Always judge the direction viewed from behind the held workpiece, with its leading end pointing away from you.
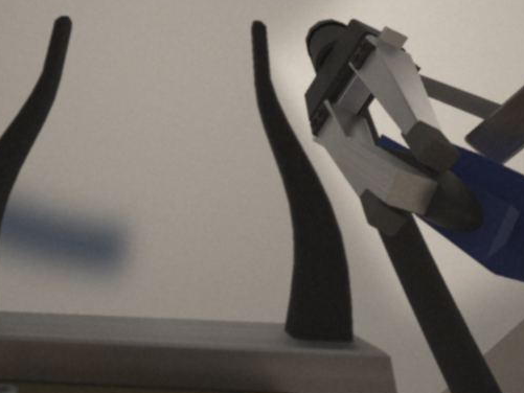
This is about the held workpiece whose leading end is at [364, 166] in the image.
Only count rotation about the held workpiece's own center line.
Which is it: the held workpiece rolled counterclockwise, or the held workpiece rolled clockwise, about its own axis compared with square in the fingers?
Clockwise
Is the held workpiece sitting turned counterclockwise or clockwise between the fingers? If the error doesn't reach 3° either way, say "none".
Clockwise
